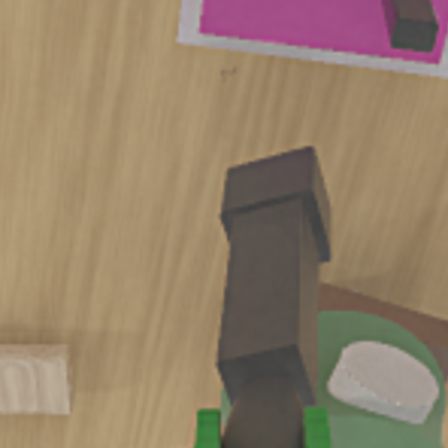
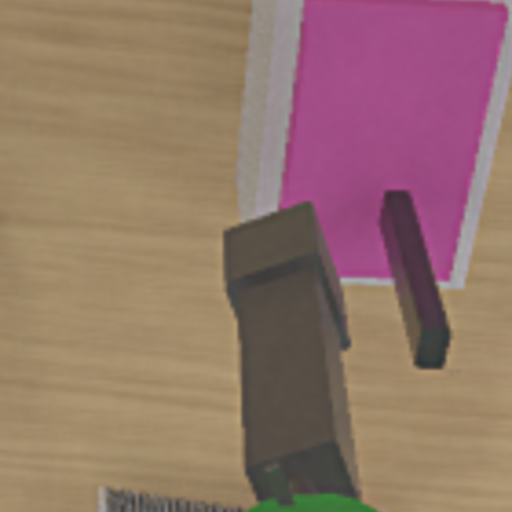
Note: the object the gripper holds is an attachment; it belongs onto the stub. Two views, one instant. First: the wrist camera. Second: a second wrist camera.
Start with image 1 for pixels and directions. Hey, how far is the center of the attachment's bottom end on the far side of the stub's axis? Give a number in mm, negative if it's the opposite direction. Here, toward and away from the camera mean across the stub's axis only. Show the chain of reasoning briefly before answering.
Image 1: leading end at x=279, y=191, stub at x=414, y=35
Image 2: leading end at x=283, y=262, stub at x=432, y=349
Let g be the gap along the axis, d the offset away from image 1's camera, and s the offset to the right in image 1
s ≈ -22.6 mm
In image 1 it looks 14.9 mm out along the axis: 0.35 g + 0.92 d + 0.16 s = 14.9
In image 2 it looks -16.3 mm out along the axis: 0.56 g - 0.08 d + 0.82 s = -16.3
Solving: g = 6.5 mm, d = 17.7 mm
=> 17.7
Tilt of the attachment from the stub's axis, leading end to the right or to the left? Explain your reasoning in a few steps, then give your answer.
Leading end at x=279, y=191
50 mm back along its center line: x=266, y=383
If it were straight, that would be at x=282, y=373
The difference has a component of 16.9 px to the left
At about 8.02 px/mm, that's 16.9 / 8.02 = 2.1 mm
Its rear end leans asin(2.1 / 50) = 2° that way, so its leading end points to the right
=> right
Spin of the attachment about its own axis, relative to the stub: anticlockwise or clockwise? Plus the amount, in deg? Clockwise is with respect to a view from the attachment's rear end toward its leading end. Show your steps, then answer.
Across its leading end, its midline runs from x=235, y=202 to x=324, y=179
Matched to the stub, that would run from x=234, y=184 to x=324, y=197
So it's rolled about 25° anticlockwise
=> 25 degrees anticlockwise
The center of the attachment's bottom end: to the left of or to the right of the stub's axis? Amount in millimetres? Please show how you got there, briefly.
Leading end at x=279, y=191, stub at x=414, y=35
Gap along the axis ≈ 6.4 mm
Pushed straight on, it lands at x=279, y=172
Its miss has a component of 150.6 px to the left
Scale that way ≈ 6.66 px/mm
Offset = 150.6 / 6.66 = 22.6 mm
=> 22.6 mm left
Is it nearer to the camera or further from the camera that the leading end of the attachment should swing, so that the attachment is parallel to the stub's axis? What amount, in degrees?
1 degree further
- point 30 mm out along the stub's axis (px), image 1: x=435, y=118
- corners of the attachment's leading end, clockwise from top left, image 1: x=224, y=167, x=314, y=143, x=333, y=213, x=246, y=236
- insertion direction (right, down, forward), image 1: [0.07, -0.66, 0.75]
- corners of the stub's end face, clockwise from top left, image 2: x=421, y=328, x=452, y=330, x=443, y=369, x=413, y=368
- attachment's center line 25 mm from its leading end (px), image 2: x=293, y=364
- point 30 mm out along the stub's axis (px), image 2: x=468, y=480
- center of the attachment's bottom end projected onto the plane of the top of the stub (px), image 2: x=279, y=237
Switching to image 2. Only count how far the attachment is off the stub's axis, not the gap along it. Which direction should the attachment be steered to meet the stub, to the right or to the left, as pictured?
It should be steered to the right.
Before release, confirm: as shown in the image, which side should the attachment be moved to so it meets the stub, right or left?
Right
